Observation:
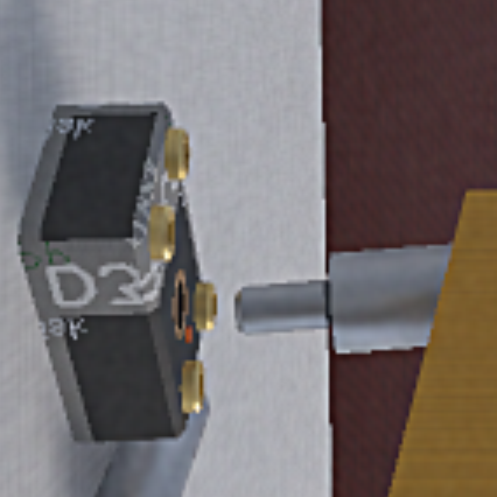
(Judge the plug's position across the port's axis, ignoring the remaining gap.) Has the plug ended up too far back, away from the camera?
No
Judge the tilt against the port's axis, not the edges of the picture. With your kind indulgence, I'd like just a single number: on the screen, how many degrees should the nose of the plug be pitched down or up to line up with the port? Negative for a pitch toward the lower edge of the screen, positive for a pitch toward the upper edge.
+3°
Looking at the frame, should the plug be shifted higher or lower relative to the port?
Higher
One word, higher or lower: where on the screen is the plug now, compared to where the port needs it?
lower
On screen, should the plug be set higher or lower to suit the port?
higher
